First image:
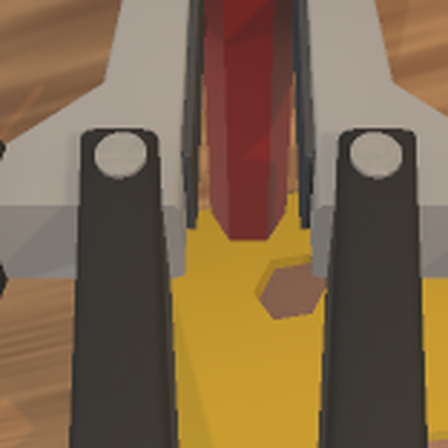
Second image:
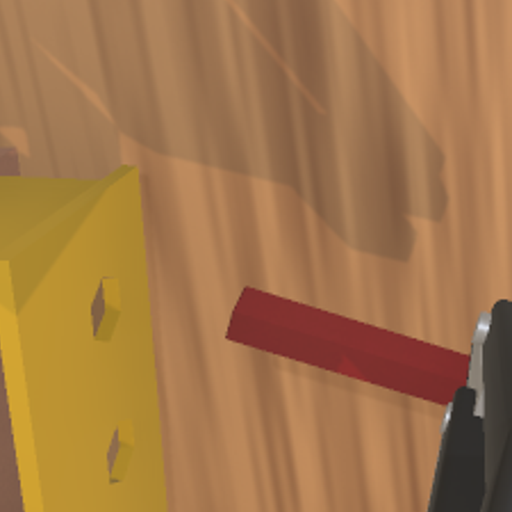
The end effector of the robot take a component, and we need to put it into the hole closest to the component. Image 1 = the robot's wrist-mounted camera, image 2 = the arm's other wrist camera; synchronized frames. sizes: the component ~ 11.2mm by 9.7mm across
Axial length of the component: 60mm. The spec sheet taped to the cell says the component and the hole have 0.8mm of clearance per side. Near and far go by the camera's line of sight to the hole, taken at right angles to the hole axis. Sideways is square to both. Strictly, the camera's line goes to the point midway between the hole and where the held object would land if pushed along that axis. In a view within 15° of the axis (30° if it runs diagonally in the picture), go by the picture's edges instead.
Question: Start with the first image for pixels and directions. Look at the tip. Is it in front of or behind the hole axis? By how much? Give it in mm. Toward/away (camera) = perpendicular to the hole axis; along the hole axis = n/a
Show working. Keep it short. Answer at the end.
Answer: The first image: tip at (248, 212), hole at (291, 286)
The second image: tip at (237, 313), hole at (106, 309)
Let g be the gap along the axis, d the offset away from the first image's camera, and s the offset to the right in the first image
s ≈ -1.1 mm
In the first image it looks 12.2 mm out along the axis: 0.55 g + 0.83 d = 12.2
In the second image it looks 21.1 mm out along the axis: 0.92 g + 0.26 d + 0.28 s = 21.1
Solving: g = 23.5 mm, d = -0.9 mm
=> In front, 0.9 mm

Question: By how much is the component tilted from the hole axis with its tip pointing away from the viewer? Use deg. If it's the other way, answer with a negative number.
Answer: 8

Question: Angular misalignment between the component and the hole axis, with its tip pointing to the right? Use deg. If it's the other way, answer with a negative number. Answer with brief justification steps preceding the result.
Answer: Tip at (248, 212)
30 mm back along its center line: (248, 85)
If it were straight, that would be at (185, 82)
The difference has a component of 54.8 px to the right
At about 7.8 px/mm, that's 54.8 / 7.8 = 7.0 mm
Its rear end leans asin(7.0 / 30) = 13° that way, so its tip points to the left
=> -13
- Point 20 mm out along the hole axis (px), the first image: (259, 218)
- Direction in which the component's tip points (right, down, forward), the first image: [0.00, 0.69, 0.72]
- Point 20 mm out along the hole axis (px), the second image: (220, 312)
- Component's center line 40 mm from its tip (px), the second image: (450, 378)
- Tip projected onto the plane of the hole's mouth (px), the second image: (103, 308)
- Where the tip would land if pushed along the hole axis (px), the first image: (287, 293)
